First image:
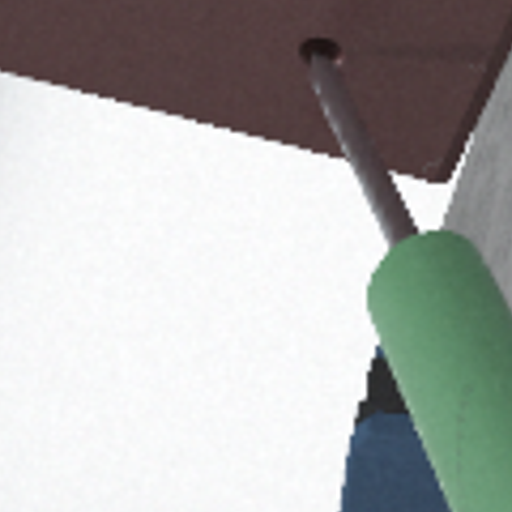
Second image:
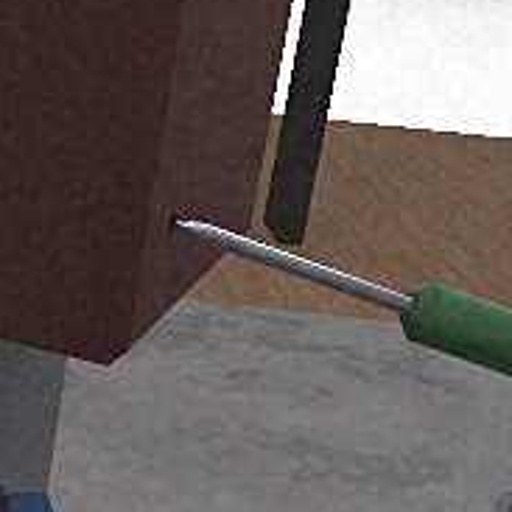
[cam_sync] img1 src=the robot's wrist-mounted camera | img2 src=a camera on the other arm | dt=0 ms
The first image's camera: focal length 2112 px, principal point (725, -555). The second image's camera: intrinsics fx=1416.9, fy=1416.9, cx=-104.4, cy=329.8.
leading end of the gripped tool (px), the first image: (314, 53)
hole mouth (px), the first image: (321, 53)
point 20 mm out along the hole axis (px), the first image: (255, 323)
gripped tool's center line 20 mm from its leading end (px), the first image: (387, 205)
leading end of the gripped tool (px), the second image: (175, 222)
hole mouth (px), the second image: (172, 226)
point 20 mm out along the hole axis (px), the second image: (374, 268)
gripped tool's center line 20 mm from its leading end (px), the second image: (348, 285)
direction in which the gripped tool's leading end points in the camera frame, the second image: [-0.93, -0.31, -0.18]
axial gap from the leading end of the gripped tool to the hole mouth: 0 mm
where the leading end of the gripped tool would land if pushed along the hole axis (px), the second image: (172, 222)
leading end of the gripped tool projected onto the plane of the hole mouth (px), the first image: (315, 51)
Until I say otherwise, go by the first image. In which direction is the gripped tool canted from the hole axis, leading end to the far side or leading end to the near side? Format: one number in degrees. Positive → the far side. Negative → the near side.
28.0
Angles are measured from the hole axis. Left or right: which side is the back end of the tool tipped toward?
Right
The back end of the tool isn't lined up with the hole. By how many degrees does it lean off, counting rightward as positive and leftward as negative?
+17.8°
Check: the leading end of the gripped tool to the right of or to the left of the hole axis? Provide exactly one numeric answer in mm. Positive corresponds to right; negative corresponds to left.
0
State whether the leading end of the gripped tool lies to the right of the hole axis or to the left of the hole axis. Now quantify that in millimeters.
0 mm
